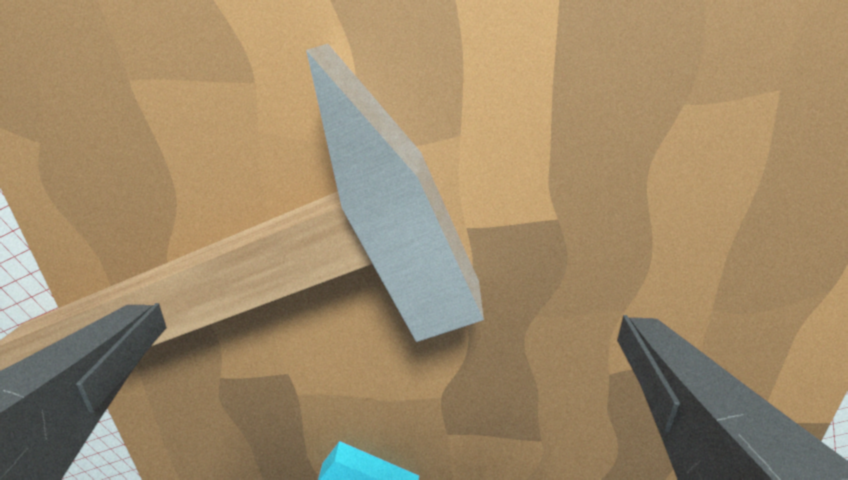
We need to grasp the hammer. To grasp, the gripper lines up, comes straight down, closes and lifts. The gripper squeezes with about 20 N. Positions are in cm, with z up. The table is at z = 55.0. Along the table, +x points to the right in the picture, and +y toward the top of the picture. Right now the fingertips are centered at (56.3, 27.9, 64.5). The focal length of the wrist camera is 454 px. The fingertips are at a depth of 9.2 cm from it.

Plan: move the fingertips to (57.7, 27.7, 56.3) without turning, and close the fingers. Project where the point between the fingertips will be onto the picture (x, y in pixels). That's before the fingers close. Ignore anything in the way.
(451, 188)

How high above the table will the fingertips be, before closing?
1.3 cm

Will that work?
Yes
